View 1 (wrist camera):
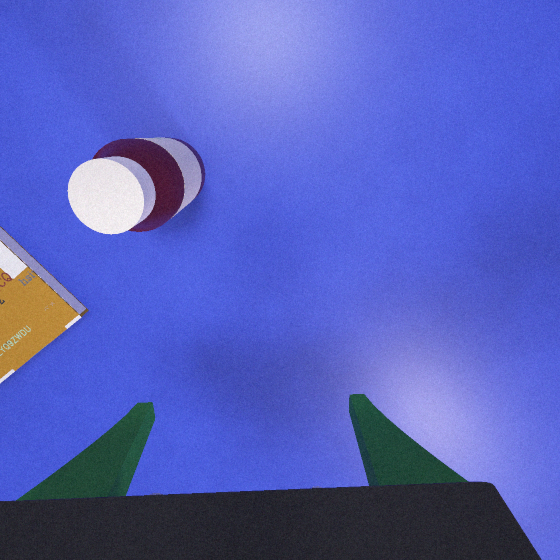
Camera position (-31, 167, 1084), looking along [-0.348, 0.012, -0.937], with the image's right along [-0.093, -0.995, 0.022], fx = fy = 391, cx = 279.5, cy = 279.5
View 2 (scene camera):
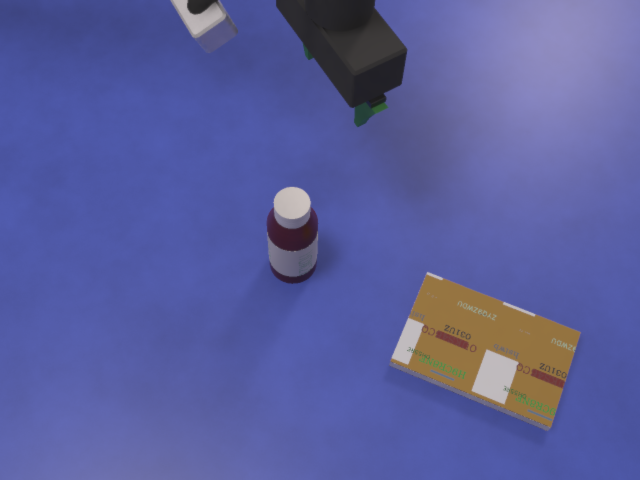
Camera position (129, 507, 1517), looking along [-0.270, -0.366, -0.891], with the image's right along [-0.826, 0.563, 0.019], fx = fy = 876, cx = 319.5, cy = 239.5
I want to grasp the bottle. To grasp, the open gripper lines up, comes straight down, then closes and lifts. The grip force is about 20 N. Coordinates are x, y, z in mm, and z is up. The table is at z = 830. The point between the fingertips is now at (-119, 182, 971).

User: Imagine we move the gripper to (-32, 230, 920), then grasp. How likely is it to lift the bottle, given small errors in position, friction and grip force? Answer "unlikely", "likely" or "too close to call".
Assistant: unlikely
